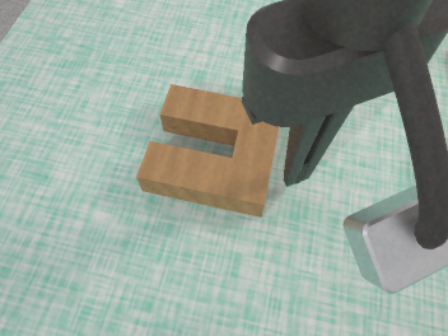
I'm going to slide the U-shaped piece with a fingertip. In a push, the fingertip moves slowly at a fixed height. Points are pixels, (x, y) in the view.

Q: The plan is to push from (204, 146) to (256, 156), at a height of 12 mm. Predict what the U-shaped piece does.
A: It slides along with almost no turn.
